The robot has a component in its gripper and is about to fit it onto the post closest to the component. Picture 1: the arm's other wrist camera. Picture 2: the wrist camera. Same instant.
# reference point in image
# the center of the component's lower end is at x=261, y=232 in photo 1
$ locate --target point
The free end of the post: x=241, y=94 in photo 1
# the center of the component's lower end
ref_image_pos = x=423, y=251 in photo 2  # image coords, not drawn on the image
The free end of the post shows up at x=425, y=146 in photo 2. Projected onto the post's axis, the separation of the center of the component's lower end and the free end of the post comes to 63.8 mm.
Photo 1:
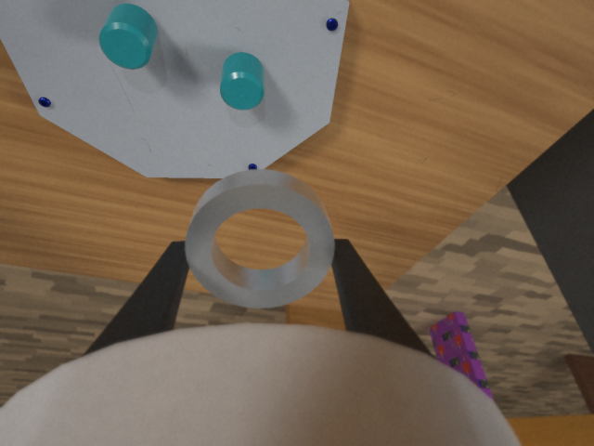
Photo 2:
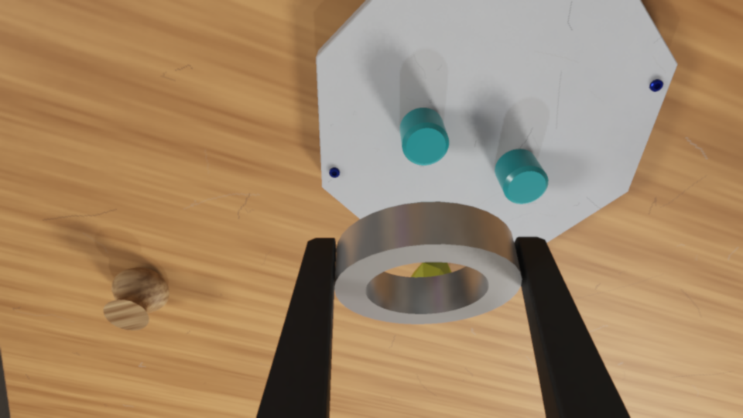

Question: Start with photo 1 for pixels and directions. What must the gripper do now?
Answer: Swing the component's rear end 21° to the far side, pivoting on its leading end. Move the component 8 mm left and 4 mm to the near side. Then push it straight on.
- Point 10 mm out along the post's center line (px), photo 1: x=241, y=110
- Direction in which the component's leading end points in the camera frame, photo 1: [-0.07, -0.50, 0.86]
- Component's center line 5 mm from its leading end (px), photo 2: x=424, y=270
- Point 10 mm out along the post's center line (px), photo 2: x=429, y=159
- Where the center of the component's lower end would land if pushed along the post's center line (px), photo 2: x=405, y=135
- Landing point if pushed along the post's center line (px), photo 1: x=261, y=103
